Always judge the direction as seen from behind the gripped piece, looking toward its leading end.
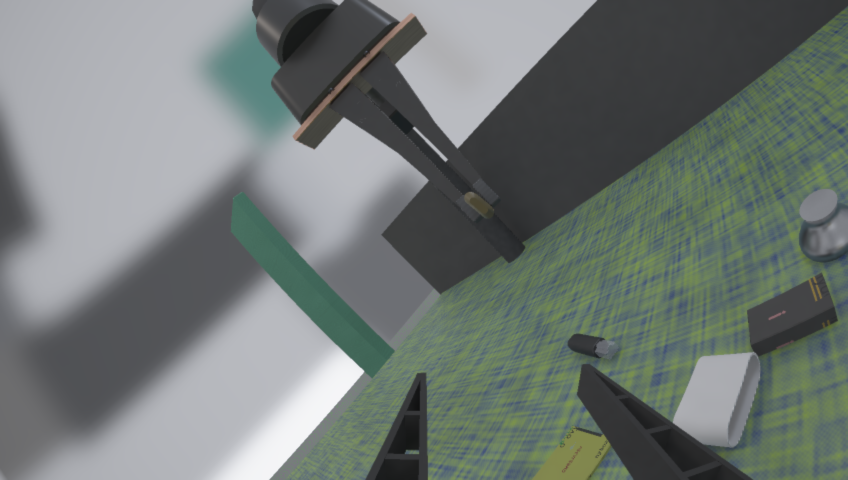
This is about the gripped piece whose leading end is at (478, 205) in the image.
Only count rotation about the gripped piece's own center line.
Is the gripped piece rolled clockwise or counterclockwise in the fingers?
Clockwise
